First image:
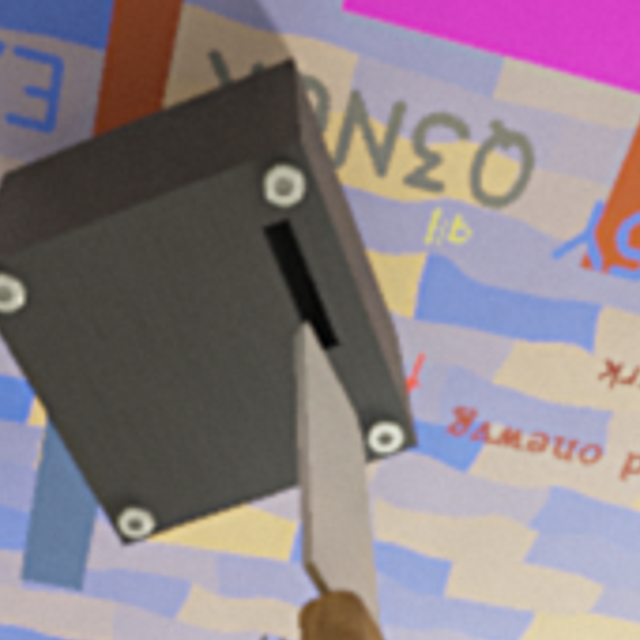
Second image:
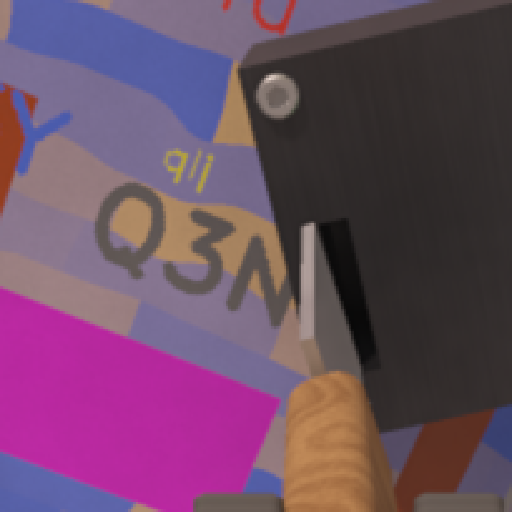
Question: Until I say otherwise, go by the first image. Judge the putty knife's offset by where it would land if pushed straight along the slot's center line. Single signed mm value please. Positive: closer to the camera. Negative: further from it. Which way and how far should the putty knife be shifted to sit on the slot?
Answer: 6
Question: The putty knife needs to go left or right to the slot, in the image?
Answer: Left
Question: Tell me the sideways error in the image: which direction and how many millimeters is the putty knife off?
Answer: Right, 4 mm
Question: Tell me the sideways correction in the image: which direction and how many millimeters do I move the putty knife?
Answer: Left, 4 mm
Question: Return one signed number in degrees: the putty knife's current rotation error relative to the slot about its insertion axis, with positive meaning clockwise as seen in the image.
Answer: -5
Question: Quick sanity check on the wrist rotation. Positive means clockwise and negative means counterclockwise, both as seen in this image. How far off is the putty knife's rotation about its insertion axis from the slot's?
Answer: -5°
